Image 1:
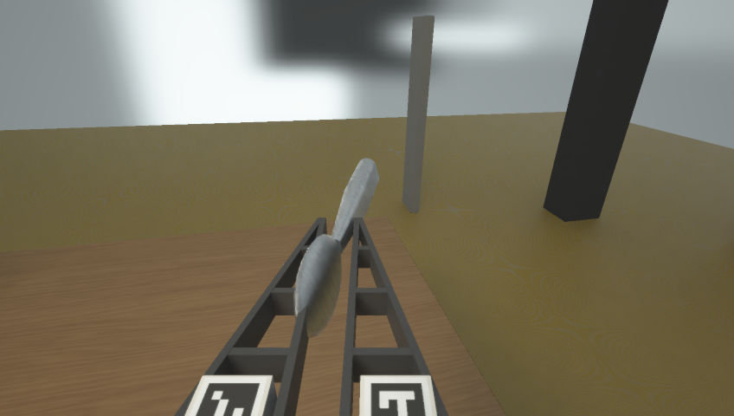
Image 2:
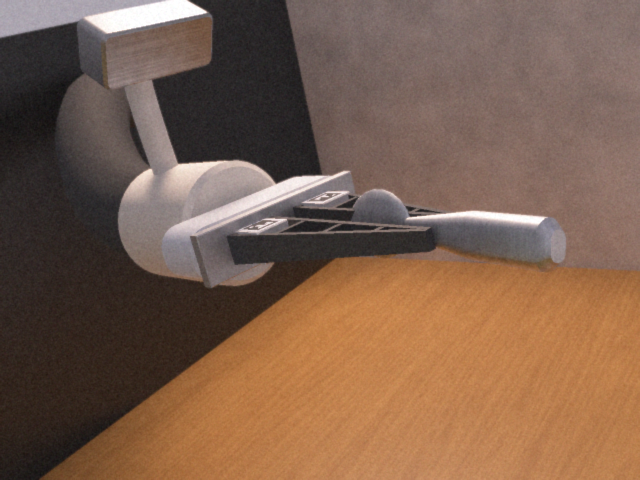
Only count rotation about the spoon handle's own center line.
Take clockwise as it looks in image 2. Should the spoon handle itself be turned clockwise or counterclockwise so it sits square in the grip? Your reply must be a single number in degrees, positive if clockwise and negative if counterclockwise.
-15

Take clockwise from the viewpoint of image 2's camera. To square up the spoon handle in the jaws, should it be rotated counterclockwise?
yes

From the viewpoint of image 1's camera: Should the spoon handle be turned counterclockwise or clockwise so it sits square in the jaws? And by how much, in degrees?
15 degrees clockwise
